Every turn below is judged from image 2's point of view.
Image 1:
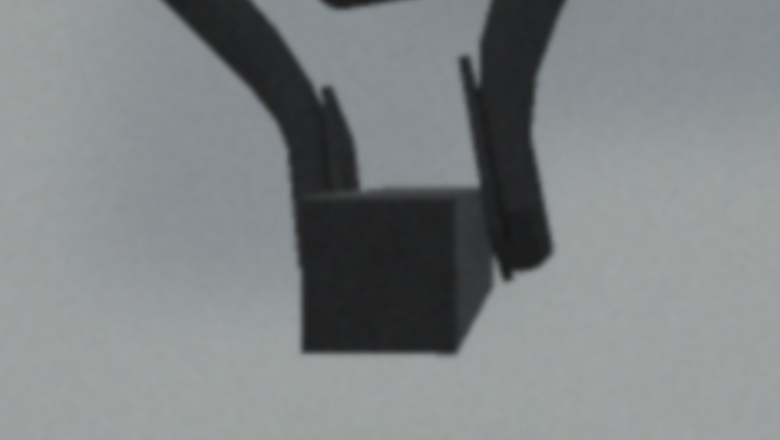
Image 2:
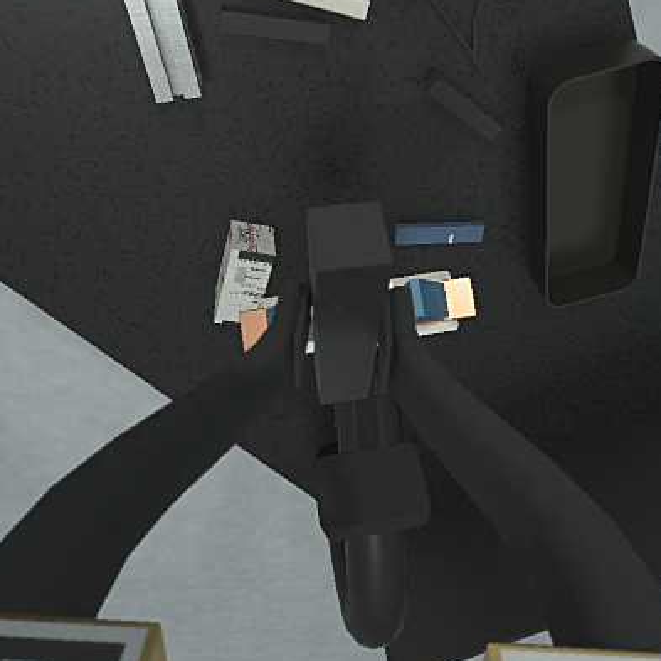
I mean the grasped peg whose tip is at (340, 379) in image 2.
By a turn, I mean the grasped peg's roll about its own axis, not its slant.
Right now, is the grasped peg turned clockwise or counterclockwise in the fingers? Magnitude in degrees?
12 degrees counterclockwise

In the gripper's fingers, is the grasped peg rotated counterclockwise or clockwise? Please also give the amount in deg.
12 degrees counterclockwise
